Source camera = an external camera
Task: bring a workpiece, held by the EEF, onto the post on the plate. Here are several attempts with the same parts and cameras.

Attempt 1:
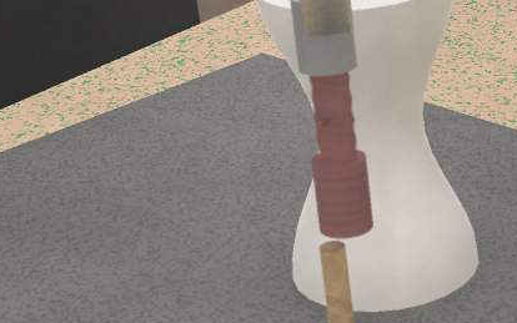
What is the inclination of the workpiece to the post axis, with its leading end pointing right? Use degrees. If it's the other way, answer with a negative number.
-0.4
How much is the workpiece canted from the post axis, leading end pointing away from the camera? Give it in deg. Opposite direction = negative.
-4.3
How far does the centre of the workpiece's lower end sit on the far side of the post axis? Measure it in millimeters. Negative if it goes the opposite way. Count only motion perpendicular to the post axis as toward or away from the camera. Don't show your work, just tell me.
2
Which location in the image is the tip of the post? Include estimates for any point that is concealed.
[332, 246]
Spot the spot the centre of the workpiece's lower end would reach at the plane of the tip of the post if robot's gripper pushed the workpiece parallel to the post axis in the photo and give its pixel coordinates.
[348, 239]

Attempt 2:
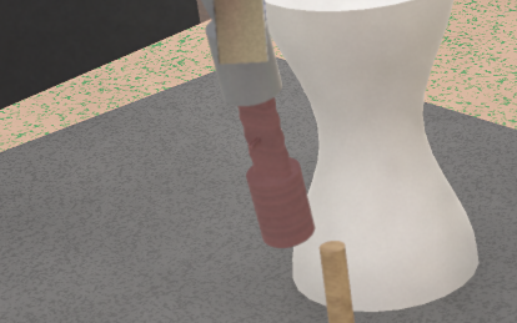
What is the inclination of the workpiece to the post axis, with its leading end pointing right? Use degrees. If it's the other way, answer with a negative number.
5.1
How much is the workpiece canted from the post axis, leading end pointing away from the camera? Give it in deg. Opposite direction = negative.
8.1
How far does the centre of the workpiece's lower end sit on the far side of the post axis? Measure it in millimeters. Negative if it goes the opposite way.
7
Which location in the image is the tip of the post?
[332, 246]
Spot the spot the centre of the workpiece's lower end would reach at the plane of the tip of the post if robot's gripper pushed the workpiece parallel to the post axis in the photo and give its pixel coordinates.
[289, 237]

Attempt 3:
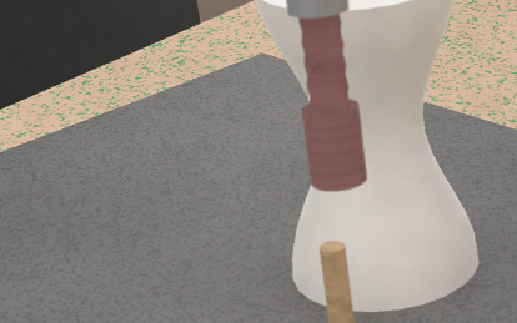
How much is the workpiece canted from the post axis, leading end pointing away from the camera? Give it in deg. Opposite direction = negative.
-5.4
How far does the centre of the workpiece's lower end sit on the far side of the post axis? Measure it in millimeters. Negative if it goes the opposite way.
-6
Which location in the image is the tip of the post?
[332, 246]
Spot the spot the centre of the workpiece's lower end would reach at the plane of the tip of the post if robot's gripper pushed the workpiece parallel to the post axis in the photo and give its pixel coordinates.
[348, 257]

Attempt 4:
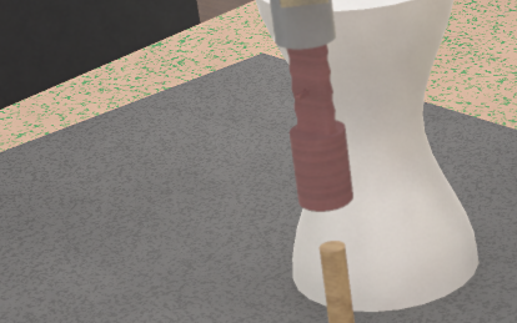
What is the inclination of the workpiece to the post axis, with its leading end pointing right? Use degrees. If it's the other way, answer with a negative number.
0.0
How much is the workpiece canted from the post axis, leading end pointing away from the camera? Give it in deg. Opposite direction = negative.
0.0
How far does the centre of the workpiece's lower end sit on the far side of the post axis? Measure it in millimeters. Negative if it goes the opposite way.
0
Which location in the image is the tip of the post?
[332, 246]
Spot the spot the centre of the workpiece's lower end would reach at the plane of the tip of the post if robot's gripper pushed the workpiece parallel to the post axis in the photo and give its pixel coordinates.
[332, 246]

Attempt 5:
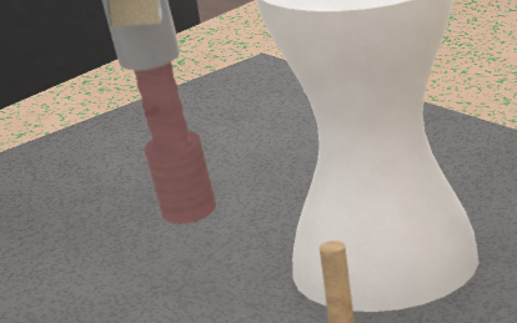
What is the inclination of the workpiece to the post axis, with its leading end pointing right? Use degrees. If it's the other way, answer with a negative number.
3.9
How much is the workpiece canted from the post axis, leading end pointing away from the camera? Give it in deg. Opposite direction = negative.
3.8
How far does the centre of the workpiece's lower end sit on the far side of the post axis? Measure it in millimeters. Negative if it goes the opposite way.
8
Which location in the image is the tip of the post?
[332, 246]
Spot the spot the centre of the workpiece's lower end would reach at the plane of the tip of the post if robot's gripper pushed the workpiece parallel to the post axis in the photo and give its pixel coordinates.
[196, 250]

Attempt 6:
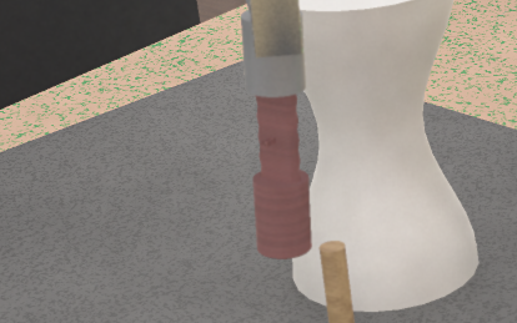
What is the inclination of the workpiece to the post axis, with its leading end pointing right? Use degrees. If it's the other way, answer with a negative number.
-4.4
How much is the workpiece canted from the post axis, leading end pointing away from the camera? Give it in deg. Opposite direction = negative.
-1.9
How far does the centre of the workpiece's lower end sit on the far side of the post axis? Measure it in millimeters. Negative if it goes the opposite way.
0
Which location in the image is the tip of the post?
[332, 246]
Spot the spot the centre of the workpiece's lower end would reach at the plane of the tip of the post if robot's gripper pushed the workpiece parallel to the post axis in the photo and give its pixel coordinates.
[285, 253]

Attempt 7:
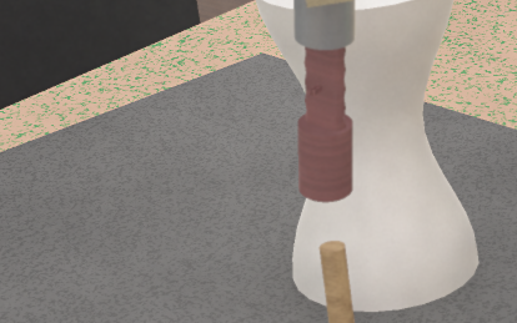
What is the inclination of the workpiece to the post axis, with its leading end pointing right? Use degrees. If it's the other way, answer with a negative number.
-5.7
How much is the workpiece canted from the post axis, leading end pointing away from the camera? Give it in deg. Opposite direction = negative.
6.7
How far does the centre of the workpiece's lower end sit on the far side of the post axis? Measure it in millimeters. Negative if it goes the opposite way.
7
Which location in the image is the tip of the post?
[332, 246]
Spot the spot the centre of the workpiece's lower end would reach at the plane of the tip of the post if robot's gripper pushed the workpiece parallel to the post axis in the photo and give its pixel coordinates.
[331, 231]
